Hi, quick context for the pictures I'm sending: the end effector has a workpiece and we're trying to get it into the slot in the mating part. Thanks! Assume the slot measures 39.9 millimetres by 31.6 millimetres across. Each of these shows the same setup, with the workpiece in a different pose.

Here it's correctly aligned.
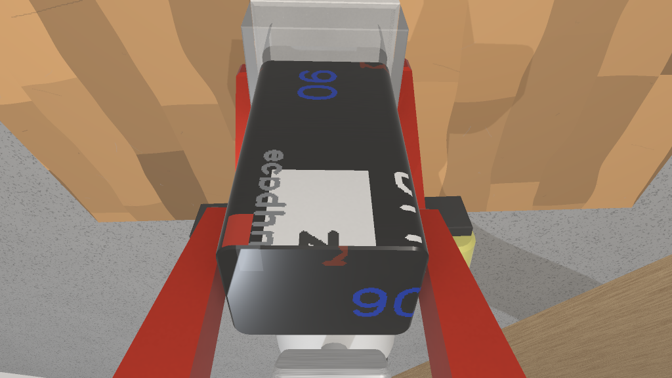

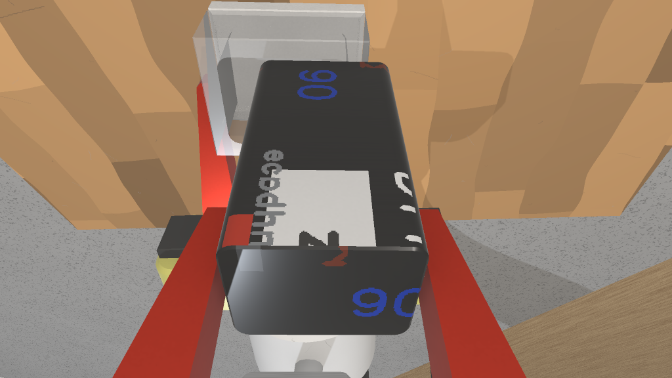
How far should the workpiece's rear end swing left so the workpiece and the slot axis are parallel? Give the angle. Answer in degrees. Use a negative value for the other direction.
0

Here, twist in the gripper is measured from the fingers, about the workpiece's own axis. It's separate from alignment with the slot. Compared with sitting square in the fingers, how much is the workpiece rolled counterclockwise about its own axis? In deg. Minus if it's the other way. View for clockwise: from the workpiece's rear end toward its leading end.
0

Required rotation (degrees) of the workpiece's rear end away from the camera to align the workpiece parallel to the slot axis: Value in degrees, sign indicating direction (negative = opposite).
0

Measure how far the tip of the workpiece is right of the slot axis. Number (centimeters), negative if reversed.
+1.25

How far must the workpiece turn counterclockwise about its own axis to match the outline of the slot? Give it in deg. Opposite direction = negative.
0
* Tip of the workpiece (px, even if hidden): [324, 105]
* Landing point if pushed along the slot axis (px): [324, 105]
